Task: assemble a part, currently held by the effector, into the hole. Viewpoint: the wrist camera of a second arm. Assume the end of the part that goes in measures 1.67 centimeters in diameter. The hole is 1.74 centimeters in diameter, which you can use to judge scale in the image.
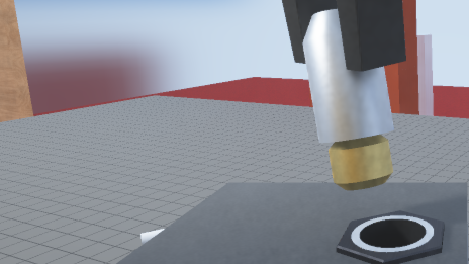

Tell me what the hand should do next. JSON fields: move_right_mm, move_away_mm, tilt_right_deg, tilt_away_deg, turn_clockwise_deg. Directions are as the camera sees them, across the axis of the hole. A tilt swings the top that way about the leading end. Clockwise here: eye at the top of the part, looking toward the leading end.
{"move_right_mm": 6.8, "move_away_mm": -12.3, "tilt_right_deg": 7, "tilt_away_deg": -10, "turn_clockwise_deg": 0}
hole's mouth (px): [392, 232]
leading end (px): [365, 185]
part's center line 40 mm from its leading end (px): [342, 43]
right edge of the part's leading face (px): [385, 181]
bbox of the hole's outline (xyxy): [359, 219, 426, 248]
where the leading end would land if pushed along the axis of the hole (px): [366, 215]
